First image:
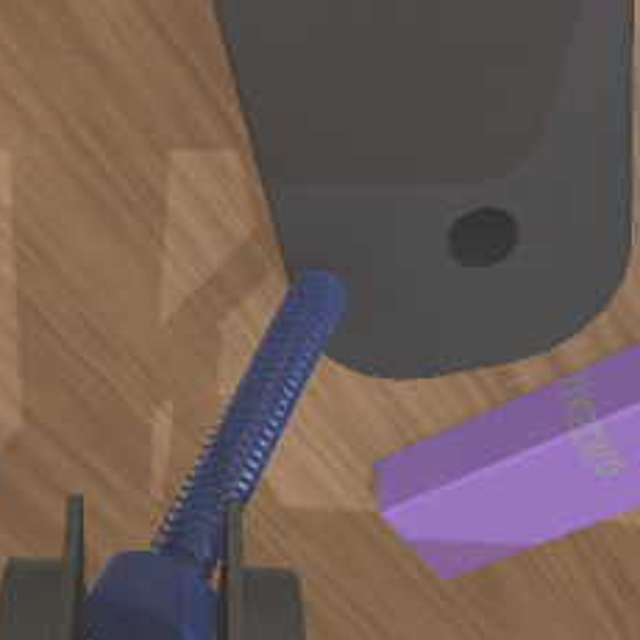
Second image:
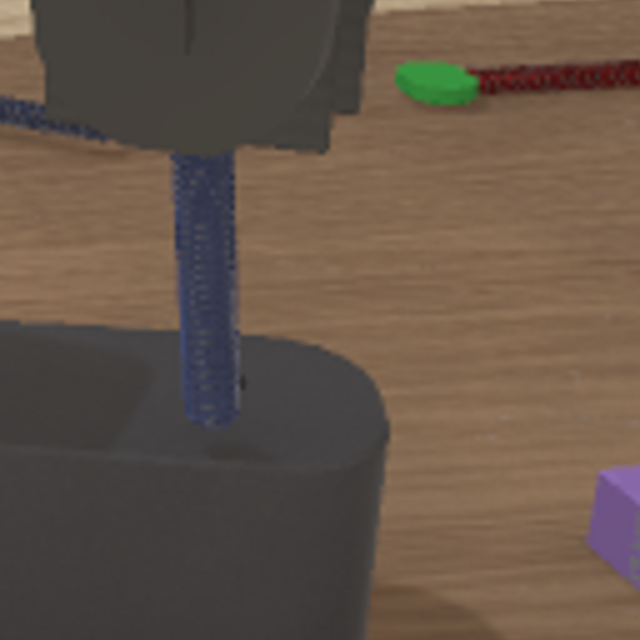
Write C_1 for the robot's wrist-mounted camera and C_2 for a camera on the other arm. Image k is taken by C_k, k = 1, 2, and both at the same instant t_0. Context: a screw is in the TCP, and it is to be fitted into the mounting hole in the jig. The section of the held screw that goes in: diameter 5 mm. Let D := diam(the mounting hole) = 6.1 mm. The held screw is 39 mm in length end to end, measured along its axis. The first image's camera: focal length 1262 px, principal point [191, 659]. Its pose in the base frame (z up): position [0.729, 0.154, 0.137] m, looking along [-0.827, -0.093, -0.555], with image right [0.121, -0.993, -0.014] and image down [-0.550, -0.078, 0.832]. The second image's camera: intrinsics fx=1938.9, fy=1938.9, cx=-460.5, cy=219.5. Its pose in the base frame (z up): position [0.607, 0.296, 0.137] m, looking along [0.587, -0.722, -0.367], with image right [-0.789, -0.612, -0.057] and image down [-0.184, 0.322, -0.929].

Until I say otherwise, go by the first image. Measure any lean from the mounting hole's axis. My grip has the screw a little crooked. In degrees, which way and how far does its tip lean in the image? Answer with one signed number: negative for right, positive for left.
-20.3°
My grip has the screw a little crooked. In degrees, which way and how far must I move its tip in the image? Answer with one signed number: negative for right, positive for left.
20.3°
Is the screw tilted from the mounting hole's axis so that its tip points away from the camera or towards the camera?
away
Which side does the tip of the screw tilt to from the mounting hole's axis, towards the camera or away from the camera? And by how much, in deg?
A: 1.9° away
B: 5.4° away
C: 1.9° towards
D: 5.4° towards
B
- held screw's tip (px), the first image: [319, 292]
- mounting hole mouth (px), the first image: [483, 238]
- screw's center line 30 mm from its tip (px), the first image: [186, 550]
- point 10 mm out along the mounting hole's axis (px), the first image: [497, 319]
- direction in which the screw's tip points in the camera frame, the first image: [0.37, -0.77, 0.52]
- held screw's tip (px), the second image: [212, 410]
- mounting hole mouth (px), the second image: [214, 380]
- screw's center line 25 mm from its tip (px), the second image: [204, 205]
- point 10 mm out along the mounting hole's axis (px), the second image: [221, 287]
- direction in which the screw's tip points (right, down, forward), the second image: [0.24, 0.75, 0.62]
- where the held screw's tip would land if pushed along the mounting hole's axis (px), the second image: [209, 446]
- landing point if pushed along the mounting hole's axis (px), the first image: [317, 263]
